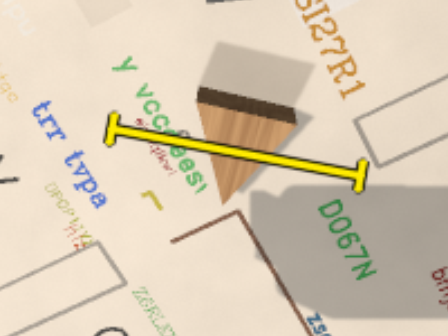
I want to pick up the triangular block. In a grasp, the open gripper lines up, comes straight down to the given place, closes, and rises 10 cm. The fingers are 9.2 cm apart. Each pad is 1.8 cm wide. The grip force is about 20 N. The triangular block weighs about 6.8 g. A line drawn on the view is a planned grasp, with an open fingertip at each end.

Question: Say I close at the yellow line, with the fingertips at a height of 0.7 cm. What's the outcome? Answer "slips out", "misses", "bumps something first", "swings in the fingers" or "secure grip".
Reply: secure grip
